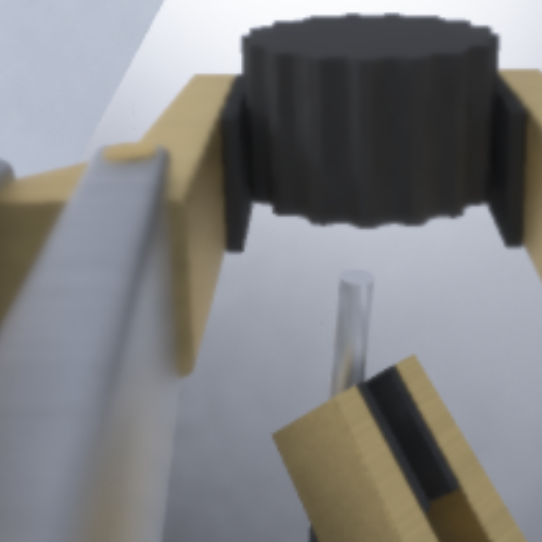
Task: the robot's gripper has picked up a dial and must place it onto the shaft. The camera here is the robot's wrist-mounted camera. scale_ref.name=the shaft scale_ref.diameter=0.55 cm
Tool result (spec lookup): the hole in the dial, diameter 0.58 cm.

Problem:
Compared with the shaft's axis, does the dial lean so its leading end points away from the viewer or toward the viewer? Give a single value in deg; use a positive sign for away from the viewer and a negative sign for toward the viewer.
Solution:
-1
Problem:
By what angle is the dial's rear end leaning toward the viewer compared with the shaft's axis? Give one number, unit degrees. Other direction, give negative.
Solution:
-1
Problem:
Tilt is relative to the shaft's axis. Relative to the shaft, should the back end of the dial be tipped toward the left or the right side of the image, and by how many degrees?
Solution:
Toward the right side, 6 degrees
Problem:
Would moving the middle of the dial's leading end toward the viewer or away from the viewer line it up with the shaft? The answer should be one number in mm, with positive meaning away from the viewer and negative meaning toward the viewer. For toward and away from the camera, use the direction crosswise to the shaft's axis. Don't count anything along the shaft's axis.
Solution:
25.3
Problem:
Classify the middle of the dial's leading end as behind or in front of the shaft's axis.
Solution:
in front
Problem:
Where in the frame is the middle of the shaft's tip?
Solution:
[357, 276]
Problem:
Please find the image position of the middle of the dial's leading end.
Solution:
[370, 183]
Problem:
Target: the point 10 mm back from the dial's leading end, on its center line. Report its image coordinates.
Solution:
[369, 104]
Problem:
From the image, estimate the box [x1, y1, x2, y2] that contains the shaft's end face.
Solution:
[339, 269, 374, 285]
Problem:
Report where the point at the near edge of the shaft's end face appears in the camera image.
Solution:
[356, 284]
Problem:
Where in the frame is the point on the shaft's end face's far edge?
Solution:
[357, 269]
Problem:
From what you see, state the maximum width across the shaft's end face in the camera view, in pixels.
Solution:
35
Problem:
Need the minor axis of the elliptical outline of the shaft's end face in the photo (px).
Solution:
15
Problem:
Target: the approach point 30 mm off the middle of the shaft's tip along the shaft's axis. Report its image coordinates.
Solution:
[375, 89]
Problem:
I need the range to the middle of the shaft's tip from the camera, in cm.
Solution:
15.7 cm
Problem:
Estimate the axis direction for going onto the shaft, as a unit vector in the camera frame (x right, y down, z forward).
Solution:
[-0.08, 0.96, 0.27]
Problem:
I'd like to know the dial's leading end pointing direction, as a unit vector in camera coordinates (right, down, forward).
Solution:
[0.01, 0.97, 0.24]
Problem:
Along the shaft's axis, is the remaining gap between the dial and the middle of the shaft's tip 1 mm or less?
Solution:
no
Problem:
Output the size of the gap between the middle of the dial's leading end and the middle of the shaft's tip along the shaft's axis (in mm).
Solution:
24.8
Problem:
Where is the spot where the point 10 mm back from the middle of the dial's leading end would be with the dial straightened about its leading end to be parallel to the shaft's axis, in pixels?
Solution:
[378, 105]
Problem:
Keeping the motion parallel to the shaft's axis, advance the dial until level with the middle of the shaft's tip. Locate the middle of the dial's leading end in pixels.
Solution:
[352, 362]
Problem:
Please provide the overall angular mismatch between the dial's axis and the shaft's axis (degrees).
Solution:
6
